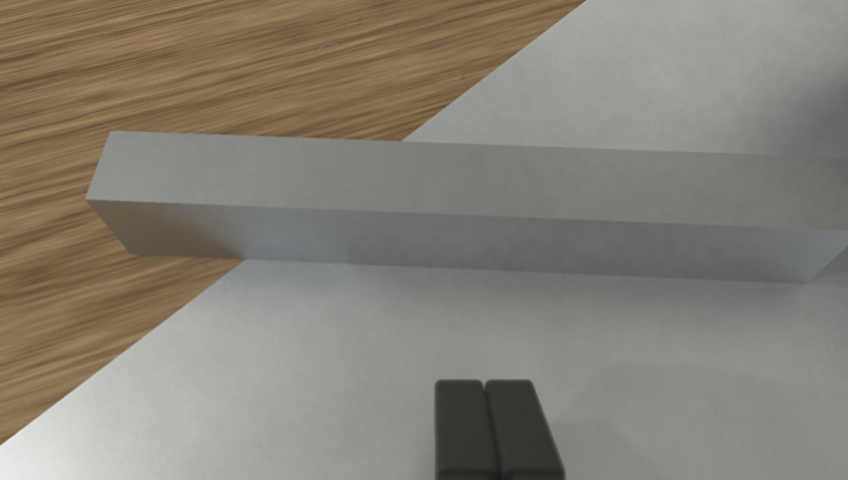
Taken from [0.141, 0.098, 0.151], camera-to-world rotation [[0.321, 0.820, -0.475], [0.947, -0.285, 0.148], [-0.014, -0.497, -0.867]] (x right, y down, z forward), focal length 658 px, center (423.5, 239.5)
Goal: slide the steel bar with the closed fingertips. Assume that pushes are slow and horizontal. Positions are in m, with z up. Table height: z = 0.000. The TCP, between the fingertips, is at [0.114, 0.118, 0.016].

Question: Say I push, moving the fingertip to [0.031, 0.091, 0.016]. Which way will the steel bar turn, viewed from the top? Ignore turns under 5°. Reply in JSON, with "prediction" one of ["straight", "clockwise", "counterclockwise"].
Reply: {"prediction": "clockwise"}
